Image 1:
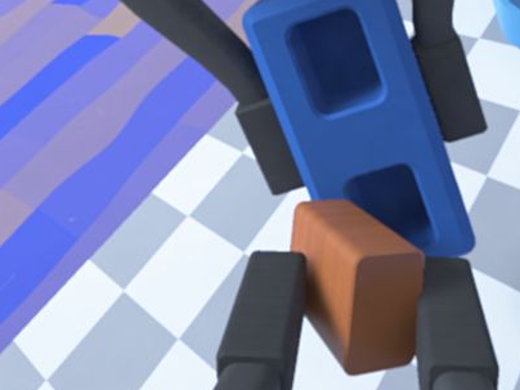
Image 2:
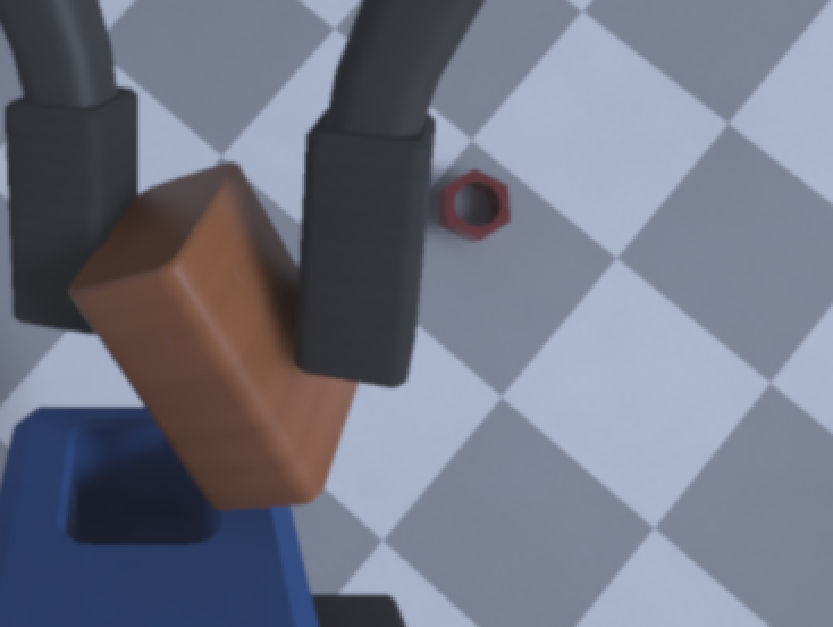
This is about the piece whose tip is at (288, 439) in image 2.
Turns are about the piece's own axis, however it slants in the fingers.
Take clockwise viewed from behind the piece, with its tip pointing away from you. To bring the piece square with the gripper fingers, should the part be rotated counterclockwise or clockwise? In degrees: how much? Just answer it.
counterclockwise, 5°

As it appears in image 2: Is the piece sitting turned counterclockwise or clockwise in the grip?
clockwise
